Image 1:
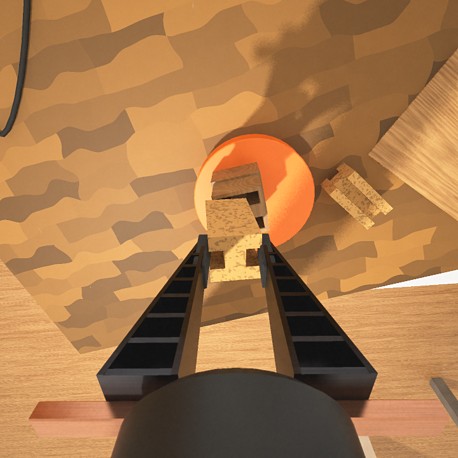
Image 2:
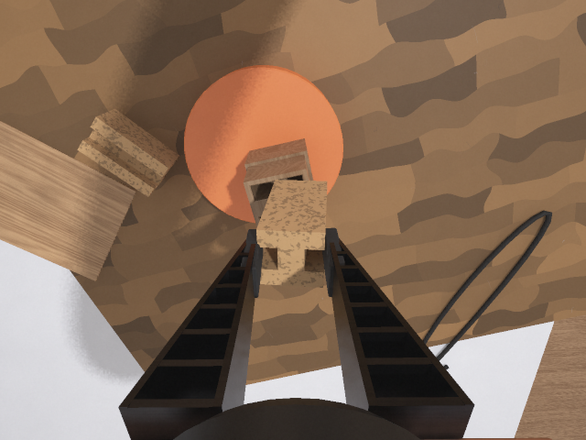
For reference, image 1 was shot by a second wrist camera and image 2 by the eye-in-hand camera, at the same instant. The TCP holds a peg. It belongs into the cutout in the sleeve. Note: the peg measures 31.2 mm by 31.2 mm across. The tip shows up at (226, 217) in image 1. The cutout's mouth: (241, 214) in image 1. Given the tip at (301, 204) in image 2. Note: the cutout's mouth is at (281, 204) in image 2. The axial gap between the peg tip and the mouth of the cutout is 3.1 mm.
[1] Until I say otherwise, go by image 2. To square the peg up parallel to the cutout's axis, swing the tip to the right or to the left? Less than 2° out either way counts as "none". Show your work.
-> Tip at (301, 204)
50 mm back along its center line: (292, 248)
If it were straight, that would be at (304, 247)
The difference has a component of 11.2 px to the left
At about 2.03 px/mm, that's 11.2 / 2.03 = 5.5 mm
Its rear end leans asin(5.5 / 50) = 6° that way, so its tip points to the right
Answer: left
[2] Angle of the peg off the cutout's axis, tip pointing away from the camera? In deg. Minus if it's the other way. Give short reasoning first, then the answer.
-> If it were straight, the peg would be seen about 25° from end-on
It's seen about 27° from end-on
Its rear end leans 27 - 25 = 2° further from the camera, so its tip points nearer to the camera
Answer: -2
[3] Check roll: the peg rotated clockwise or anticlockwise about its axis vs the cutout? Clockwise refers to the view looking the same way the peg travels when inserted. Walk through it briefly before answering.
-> Across its tip, its midline runs from (276, 203) to (326, 204)
Matched to the cutout, that would run from (276, 207) to (326, 200)
So it's rolled about 12° clockwise
Answer: clockwise
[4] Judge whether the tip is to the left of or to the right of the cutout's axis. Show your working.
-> Tip at (301, 204), cutout at (281, 204)
Gap along the axis ≈ 3.1 mm
Pushed straight in, it lands at (301, 201)
Its miss has a component of 19.1 px to the right
Scale that way ≈ 1.6 px/mm
Offset = 19.1 / 1.6 = 11.9 mm
Answer: right
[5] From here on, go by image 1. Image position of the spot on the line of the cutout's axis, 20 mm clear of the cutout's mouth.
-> (242, 225)
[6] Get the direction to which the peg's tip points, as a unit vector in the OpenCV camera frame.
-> [-0.10, -0.45, 0.89]
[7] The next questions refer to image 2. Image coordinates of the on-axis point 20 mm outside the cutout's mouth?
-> (281, 219)
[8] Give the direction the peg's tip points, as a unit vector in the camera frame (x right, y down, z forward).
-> [0.12, -0.49, 0.87]
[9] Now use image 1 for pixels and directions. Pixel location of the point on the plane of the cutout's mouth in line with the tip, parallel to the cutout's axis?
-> (226, 216)
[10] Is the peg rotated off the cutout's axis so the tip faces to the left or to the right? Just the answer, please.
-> left
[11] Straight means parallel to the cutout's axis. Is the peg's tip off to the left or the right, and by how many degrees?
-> The left, 6°
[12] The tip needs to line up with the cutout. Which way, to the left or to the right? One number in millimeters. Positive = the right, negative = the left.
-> 12.0
